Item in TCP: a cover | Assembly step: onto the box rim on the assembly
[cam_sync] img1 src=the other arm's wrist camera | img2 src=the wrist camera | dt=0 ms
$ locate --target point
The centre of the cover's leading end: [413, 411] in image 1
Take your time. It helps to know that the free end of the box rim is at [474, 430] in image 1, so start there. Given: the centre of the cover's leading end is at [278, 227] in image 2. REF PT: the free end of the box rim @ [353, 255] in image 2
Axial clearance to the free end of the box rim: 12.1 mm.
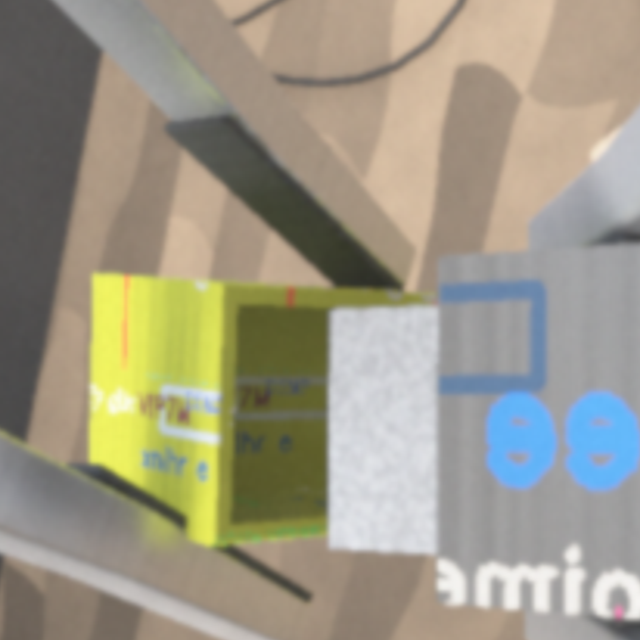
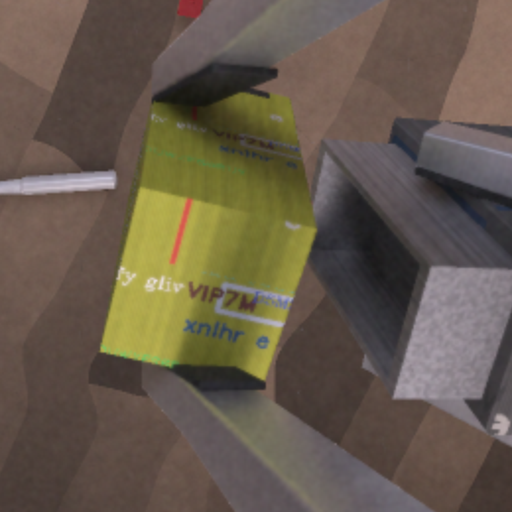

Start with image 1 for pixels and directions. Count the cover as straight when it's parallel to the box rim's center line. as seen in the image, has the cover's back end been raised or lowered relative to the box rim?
it's been raised.

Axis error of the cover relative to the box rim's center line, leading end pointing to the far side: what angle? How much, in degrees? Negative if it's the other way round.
-12

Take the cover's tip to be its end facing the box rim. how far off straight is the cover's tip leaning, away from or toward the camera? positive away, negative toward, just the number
-12°

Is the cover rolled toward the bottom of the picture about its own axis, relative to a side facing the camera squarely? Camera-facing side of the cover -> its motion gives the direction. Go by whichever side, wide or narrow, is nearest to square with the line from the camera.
yes

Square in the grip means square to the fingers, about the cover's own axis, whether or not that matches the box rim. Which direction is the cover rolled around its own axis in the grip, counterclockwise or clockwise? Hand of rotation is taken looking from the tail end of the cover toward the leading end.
clockwise

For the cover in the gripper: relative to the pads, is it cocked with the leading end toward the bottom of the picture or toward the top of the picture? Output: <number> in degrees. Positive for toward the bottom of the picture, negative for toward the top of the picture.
11

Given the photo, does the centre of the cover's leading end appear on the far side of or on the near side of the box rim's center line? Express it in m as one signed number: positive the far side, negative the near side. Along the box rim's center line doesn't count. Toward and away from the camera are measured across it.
0.0053

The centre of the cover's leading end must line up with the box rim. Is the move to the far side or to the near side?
near side

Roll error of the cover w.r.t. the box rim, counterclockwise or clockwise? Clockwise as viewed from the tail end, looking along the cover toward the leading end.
clockwise

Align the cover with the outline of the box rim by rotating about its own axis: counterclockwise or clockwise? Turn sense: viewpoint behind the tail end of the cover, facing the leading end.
counterclockwise

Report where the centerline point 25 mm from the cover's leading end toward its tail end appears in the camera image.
[284, 393]

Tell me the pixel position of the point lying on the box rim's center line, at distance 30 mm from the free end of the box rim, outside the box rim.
[266, 428]

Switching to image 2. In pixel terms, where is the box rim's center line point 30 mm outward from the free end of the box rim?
[179, 248]

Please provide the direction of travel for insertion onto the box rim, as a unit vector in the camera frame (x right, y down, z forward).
[0.97, 0.04, 0.25]

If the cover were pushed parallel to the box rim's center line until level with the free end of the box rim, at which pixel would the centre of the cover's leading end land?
[345, 230]

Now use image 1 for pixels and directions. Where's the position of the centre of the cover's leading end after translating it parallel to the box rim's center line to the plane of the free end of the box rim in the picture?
[501, 411]
